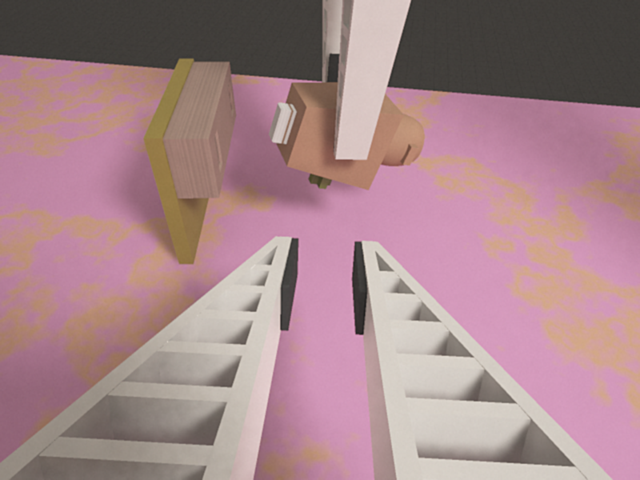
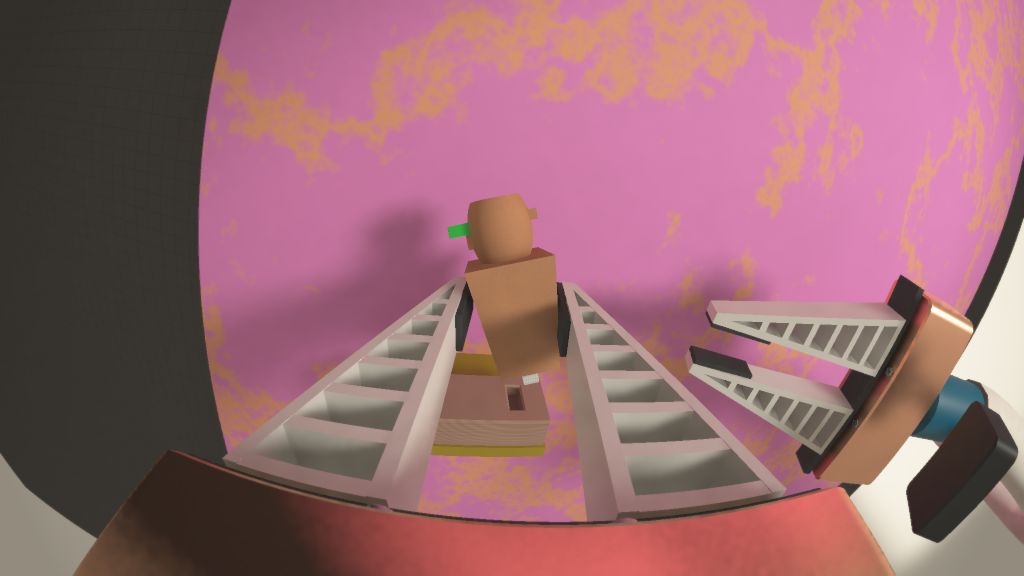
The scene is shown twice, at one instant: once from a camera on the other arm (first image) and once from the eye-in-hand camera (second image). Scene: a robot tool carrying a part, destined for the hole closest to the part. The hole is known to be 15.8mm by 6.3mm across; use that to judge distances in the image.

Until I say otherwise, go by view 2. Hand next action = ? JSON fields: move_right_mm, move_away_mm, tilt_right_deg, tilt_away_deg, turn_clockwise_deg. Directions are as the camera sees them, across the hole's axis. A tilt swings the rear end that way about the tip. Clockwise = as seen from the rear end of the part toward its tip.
{"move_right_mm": -4.3, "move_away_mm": 13.5, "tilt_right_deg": 21, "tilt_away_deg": -15, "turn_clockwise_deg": -2}

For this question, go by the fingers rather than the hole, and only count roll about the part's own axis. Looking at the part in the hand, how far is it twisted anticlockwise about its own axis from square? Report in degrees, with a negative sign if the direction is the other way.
5.5
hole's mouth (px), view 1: [218, 151]
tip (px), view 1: [274, 122]
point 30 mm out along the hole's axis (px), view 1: [286, 150]
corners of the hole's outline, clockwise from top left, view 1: [217, 131], [221, 162], [220, 170], [215, 139]
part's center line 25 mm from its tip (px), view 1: [327, 130]
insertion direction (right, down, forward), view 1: [-1.00, 0.01, -0.02]
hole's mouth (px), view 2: [514, 397]
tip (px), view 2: [529, 376]
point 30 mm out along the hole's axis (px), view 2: [525, 346]
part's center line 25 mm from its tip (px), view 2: [517, 317]
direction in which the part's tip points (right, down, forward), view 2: [0.19, 0.97, 0.16]
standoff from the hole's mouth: 26 mm
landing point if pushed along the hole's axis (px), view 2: [519, 419]
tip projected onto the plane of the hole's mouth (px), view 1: [213, 122]

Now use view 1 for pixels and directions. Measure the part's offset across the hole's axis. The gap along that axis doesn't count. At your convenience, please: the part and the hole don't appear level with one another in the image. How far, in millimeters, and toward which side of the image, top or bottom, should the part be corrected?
Toward the bottom, 12 mm

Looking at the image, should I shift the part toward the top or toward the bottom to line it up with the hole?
Shift it toward the bottom of the image.
